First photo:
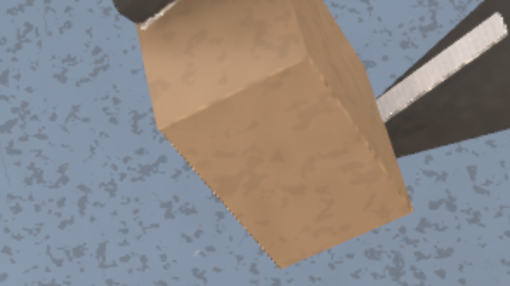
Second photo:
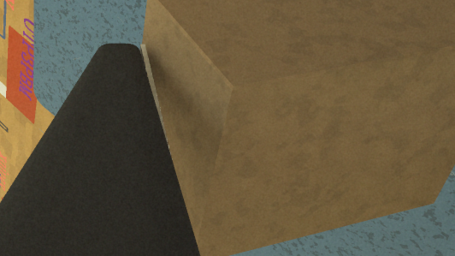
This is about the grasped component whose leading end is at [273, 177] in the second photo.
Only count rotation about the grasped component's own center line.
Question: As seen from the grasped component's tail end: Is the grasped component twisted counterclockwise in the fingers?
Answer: yes
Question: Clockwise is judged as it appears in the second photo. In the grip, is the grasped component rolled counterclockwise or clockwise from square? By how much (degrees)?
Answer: 16° counterclockwise
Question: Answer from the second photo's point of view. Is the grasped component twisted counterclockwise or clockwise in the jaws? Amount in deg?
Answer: 16° counterclockwise
